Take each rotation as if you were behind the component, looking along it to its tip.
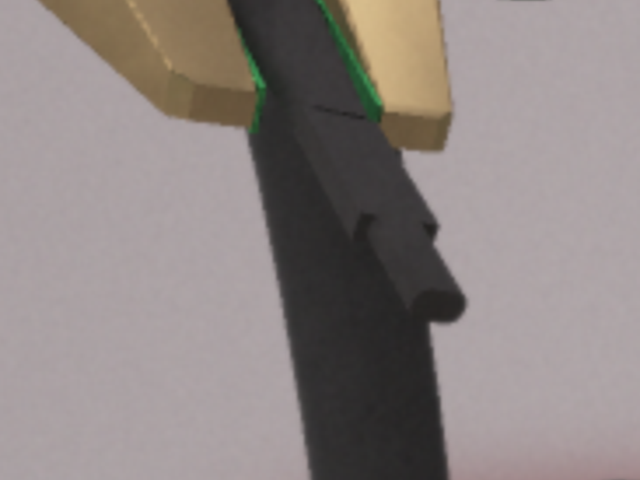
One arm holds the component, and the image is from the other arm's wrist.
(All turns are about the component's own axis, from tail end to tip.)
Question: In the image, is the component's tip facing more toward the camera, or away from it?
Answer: Toward
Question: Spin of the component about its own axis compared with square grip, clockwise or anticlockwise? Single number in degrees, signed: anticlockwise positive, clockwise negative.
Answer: 5
